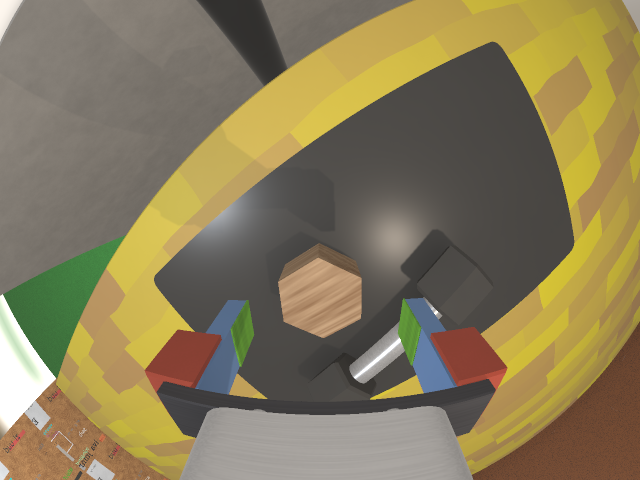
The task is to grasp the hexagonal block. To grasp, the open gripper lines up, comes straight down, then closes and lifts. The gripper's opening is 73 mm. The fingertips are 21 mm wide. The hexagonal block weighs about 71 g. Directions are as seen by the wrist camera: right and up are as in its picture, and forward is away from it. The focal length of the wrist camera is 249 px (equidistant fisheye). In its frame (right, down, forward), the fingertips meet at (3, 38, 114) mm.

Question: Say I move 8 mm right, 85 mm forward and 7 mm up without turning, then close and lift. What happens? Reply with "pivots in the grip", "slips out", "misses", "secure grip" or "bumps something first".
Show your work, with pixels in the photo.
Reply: Open fingertips: (288, 278) and (377, 276)
Their height above the table: 16 mm
Way in: a finger hits the hexagonal block at (282, 278).
Answer: bumps something first

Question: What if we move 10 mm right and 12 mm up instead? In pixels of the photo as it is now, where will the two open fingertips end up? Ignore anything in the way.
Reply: (270, 295) and (420, 292)

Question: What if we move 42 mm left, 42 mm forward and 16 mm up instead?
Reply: (209, 273) and (315, 274)

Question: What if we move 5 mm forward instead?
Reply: (254, 314) and (397, 313)

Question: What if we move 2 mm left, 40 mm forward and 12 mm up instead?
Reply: (264, 281) and (378, 280)
